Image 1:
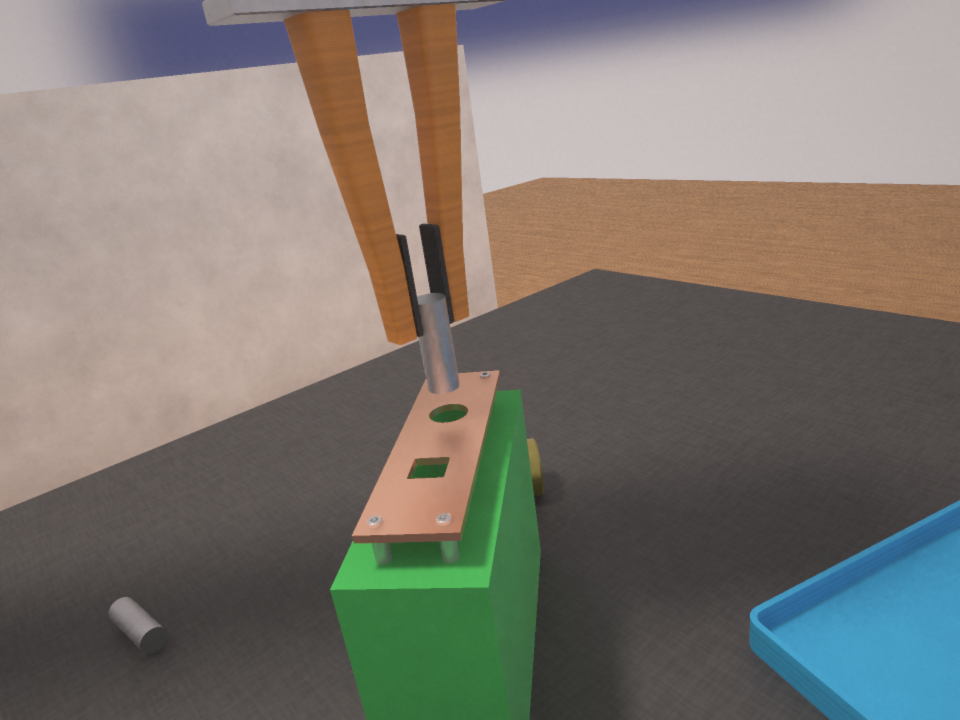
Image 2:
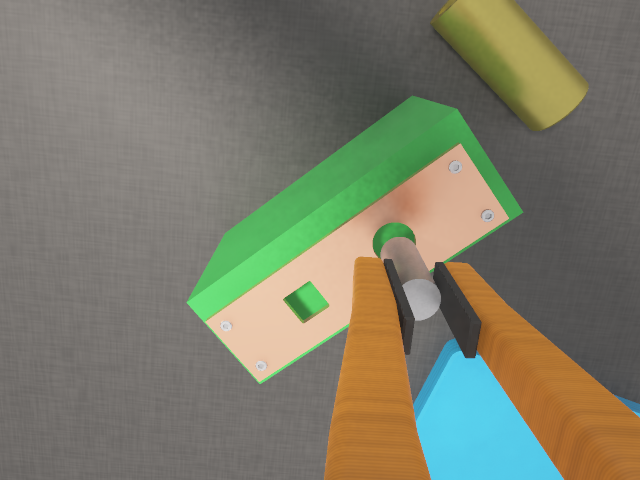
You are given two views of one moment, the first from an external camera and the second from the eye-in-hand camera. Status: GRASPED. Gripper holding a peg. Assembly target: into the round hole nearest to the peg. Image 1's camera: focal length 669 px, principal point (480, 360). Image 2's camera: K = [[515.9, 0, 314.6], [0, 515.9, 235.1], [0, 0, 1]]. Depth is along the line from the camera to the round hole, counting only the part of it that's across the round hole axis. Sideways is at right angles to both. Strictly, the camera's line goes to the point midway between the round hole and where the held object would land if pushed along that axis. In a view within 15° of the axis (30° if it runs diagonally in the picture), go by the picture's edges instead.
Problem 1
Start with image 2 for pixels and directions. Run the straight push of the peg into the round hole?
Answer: Yes. It's lined up and straight, so slide it straight in.
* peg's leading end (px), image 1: (444, 386)
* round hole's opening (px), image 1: (448, 413)
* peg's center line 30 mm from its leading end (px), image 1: (430, 311)
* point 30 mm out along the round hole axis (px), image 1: (436, 340)
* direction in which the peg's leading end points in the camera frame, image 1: [0.14, 0.91, 0.39]
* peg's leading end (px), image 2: (398, 254)
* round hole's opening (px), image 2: (394, 243)
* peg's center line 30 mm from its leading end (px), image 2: (414, 292)
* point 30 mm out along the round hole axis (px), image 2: (408, 276)
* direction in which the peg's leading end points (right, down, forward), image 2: [0.01, -0.31, 0.95]
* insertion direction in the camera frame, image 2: [0.00, -0.31, 0.95]
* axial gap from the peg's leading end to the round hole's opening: 11 mm
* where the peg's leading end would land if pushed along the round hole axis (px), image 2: (394, 243)
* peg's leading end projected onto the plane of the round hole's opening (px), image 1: (448, 413)
